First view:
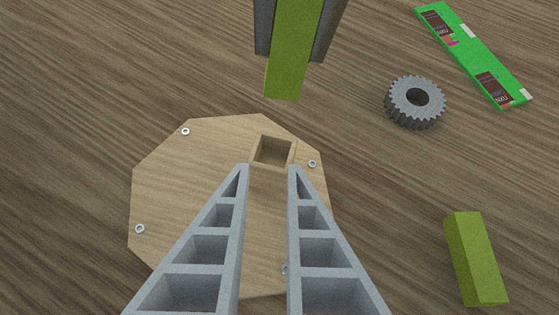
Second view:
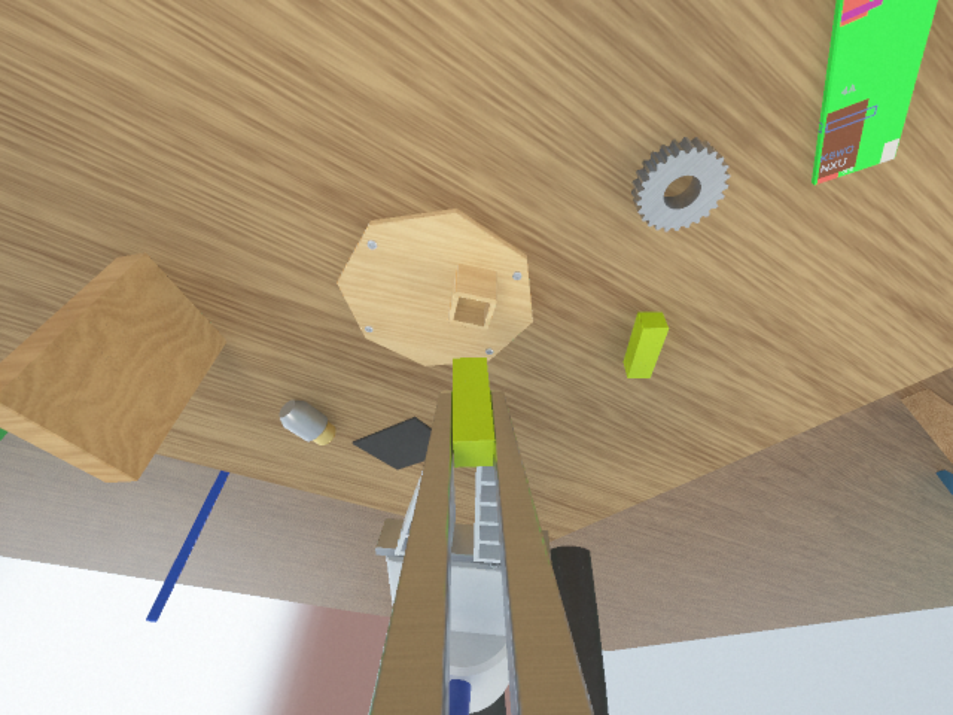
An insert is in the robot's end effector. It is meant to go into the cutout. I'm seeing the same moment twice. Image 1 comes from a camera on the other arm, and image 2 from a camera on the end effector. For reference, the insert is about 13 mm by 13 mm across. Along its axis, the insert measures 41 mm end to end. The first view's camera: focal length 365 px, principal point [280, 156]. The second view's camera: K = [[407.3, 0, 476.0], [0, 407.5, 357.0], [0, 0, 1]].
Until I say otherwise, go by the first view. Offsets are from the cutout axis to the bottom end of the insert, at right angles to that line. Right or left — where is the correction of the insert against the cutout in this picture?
Left
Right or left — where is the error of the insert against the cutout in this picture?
Right
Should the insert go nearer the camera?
Yes
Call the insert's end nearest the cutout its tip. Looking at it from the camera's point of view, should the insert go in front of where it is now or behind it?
front
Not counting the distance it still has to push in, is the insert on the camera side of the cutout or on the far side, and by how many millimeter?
On the far side, 4 mm.
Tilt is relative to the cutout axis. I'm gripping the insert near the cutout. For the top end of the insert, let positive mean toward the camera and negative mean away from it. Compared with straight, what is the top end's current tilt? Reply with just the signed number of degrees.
-9
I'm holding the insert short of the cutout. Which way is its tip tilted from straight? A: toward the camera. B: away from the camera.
A
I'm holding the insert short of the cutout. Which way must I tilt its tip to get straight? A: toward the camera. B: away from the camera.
B
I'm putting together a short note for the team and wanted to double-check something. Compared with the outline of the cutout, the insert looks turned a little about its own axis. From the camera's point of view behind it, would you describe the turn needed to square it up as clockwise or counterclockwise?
Clockwise
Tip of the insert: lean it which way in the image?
Right
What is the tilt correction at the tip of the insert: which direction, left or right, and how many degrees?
Right, 5°
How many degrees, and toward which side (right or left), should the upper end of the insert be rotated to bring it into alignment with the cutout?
5° to the left
